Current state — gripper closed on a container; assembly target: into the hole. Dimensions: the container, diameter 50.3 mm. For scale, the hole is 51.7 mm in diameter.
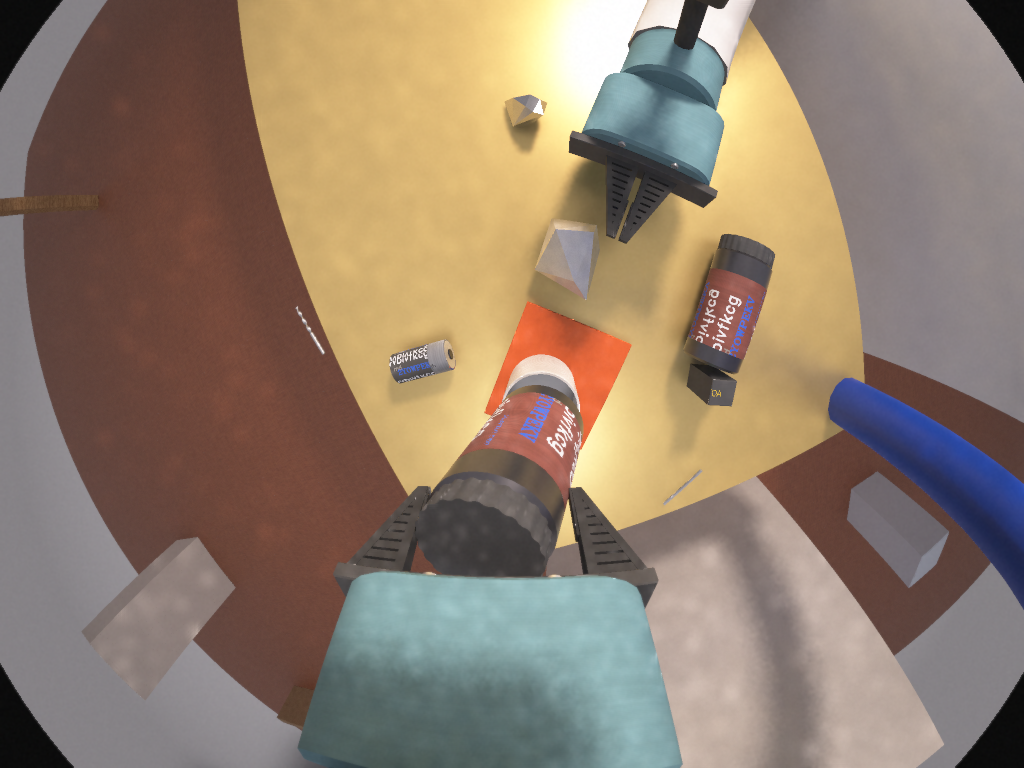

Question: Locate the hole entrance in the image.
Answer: [540, 409]
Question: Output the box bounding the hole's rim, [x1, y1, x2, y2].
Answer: [503, 374, 577, 442]
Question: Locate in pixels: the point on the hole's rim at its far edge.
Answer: [539, 442]
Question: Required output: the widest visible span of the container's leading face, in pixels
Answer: 81
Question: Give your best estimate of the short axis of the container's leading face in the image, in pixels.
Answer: 70
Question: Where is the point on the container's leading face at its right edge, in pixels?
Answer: [580, 430]
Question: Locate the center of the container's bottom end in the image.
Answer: [539, 425]
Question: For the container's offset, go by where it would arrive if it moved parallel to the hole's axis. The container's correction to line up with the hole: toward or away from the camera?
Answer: Away
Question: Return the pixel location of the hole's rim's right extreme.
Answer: [577, 411]
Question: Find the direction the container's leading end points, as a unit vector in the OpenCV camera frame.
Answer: [0.27, -0.32, 0.91]
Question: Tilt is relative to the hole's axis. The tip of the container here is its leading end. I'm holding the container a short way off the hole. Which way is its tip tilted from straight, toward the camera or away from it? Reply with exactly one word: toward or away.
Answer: toward
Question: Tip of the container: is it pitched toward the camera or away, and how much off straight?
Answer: Toward, 3°
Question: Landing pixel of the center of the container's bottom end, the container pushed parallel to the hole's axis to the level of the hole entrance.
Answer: [541, 397]
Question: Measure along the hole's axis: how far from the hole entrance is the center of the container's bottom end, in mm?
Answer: 47.3 mm
